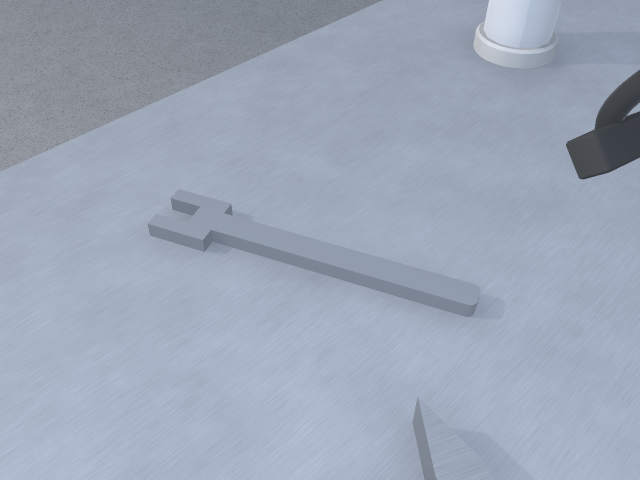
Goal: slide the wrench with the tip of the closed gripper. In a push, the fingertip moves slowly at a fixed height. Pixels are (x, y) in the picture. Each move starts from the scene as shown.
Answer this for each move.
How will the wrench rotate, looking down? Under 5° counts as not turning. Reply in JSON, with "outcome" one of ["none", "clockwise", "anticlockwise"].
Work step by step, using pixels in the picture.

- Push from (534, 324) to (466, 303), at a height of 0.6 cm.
Center of mass: (296, 249)
The line of the push goes through the center of mass.
That leaves almost no lever to turn it.
Answer: {"outcome": "none"}

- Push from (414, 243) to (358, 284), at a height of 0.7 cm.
Center of mass: (296, 249)
Looking along the push, its line passes 5.7 cm left of the center of mass.
Pushing on the left turns it clockwise.
Answer: {"outcome": "clockwise"}
